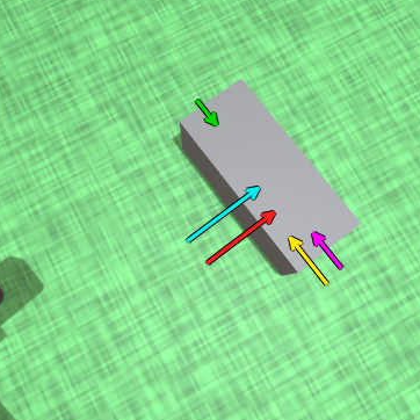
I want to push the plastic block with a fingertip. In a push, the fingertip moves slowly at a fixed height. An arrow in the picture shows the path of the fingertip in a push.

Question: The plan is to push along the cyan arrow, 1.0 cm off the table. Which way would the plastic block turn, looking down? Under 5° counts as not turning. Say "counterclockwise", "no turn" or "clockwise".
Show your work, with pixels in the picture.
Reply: The push goes from [188, 240] to [257, 188].
In the picture, it goes mostly right.
The center of mass is at [262, 182]. Projected to the push's height, it's at [258, 188].
The push's line passes through the center of mass.
Pushing right, through the center of mass, slides it with almost no turn.
Answer: no turn
